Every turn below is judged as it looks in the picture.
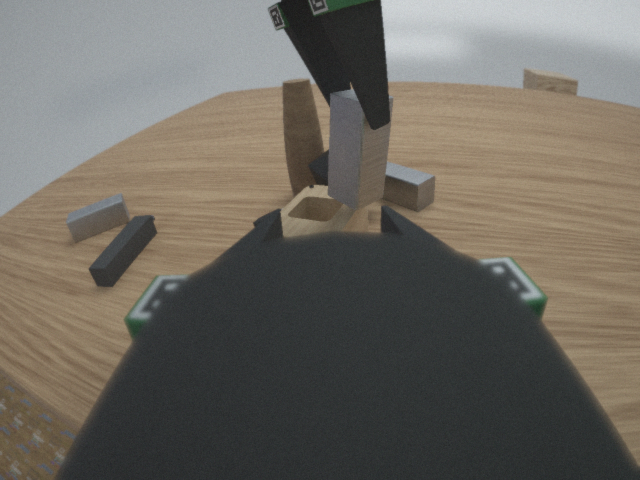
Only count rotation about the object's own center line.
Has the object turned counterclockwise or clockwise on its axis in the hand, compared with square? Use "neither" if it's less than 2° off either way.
counterclockwise
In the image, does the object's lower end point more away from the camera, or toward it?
away
